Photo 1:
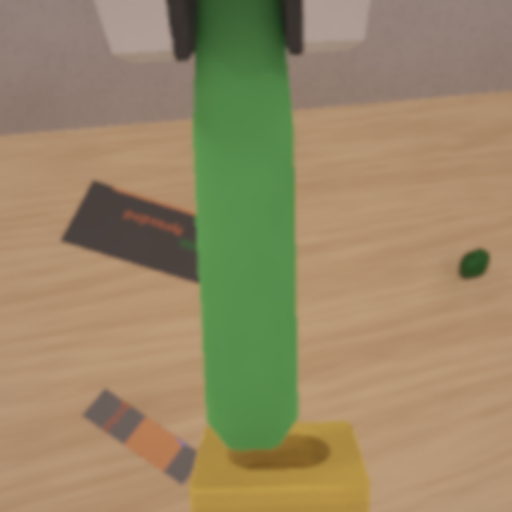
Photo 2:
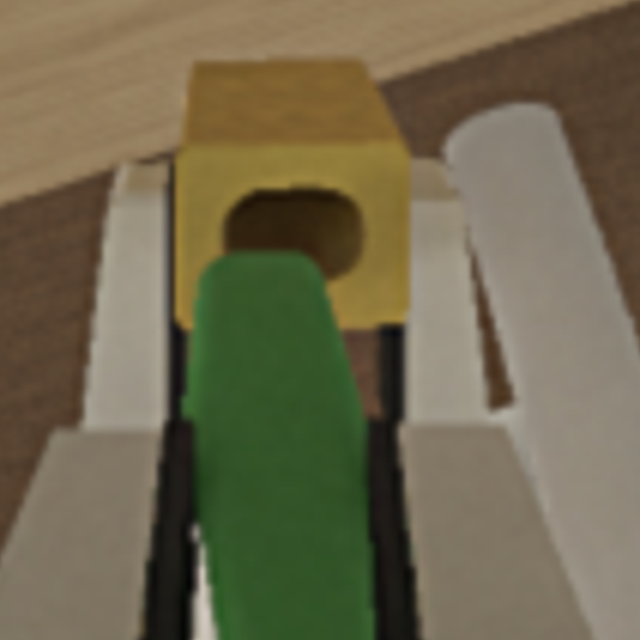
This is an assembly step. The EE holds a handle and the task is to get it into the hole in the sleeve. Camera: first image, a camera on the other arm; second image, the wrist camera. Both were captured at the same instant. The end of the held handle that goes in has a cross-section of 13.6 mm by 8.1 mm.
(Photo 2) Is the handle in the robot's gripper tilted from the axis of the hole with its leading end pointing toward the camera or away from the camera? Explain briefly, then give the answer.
If it were straight, the handle would be seen about 19° from end-on
It's seen about 13° from end-on
Its back end leans 19 - 13 = 6° toward the camera, so its leading end points away from the camera
Answer: away

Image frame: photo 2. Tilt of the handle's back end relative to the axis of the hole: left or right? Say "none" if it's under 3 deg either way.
none

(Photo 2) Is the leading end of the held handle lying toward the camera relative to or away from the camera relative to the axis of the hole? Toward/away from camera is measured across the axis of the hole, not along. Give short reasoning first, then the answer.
Photo 2: leading end at x=260, y=283, hole at x=293, y=236
Photo 1: leading end at x=253, y=443, hole at x=278, y=451
Let g be the gap along the axis, d the offset away from photo 2's camera, and s the offset to the right in photo 2
s ≈ -4.1 mm
In photo 2 it looks 4.3 mm out along the axis: 0.31 g + 0.95 d + 0.04 s = 4.3
In photo 1 it looks 1.2 mm out along the axis: 0.87 g - 0.49 d + 0.05 s = 1.2
Solving: g = 3.6 mm, d = 3.5 mm
Answer: away

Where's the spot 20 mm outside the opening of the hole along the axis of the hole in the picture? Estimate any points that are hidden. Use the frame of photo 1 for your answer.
x=275, y=328

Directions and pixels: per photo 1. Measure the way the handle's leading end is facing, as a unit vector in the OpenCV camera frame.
[0.02, 0.98, 0.17]

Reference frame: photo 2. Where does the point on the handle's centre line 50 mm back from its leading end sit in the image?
x=277, y=457

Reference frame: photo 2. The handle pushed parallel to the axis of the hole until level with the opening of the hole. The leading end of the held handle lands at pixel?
x=259, y=272

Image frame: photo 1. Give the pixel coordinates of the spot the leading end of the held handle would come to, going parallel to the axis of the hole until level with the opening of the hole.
x=254, y=465
